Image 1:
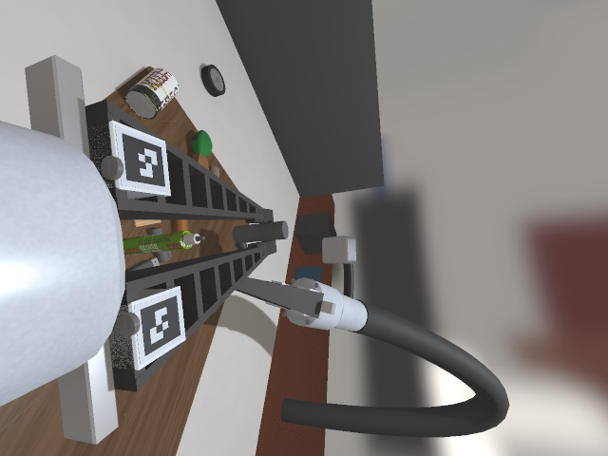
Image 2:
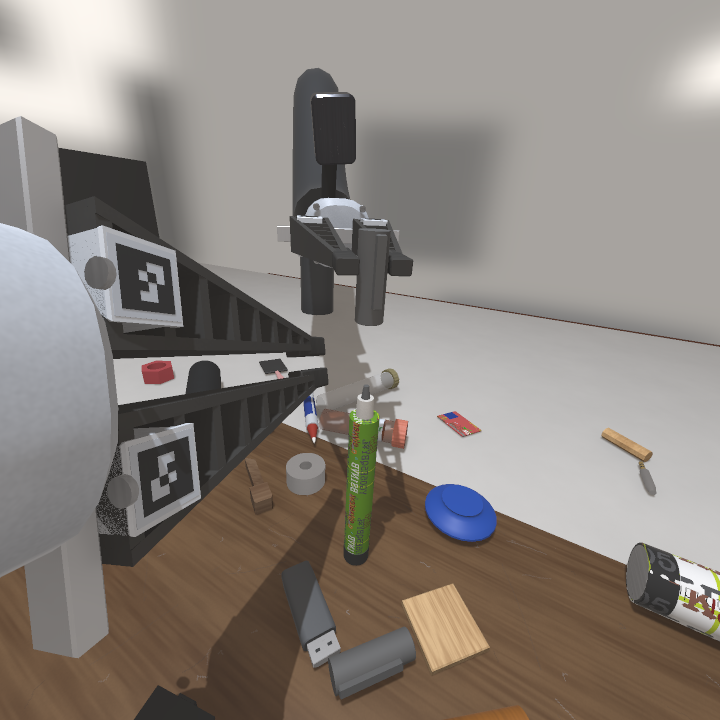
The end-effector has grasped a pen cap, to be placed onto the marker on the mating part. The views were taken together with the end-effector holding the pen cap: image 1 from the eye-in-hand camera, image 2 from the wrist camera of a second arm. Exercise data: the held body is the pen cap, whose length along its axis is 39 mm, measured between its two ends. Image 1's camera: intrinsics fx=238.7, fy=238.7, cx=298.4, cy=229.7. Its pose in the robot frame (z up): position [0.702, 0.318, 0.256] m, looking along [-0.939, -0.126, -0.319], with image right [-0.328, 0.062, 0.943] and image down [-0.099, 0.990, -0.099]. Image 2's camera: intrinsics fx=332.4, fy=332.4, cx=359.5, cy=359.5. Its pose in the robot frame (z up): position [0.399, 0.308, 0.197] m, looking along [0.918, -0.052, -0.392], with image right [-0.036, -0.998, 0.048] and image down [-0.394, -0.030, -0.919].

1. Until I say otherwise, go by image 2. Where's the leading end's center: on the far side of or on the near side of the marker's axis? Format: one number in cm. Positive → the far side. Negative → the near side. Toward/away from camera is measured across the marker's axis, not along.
0.20

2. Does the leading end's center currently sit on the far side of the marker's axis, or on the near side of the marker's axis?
far side

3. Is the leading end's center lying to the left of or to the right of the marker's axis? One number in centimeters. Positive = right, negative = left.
-0.07

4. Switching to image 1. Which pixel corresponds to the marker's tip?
(203, 238)

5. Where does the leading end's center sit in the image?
(236, 234)

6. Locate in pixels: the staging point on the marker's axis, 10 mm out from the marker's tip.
(214, 236)

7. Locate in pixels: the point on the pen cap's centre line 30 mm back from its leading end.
(273, 231)

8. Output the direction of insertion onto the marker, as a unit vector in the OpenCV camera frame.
[-0.94, 0.10, 0.32]

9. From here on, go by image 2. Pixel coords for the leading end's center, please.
(368, 321)

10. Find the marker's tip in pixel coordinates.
(366, 385)

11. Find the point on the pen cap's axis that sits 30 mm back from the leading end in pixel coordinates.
(373, 253)

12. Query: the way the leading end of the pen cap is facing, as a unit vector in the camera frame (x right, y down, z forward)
[-0.05, 0.90, 0.43]

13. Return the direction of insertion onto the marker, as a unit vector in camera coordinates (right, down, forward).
[-0.05, 0.92, 0.39]

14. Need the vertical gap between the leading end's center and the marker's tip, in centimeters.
3.23 cm

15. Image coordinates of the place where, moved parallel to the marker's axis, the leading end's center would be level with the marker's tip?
(365, 383)

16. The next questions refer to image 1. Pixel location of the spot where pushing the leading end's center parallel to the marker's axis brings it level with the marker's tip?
(202, 238)

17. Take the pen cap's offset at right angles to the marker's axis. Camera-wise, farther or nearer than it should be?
Nearer

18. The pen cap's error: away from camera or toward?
Toward the camera.

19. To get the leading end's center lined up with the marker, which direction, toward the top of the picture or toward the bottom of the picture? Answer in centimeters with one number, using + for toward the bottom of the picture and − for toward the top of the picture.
-0.02
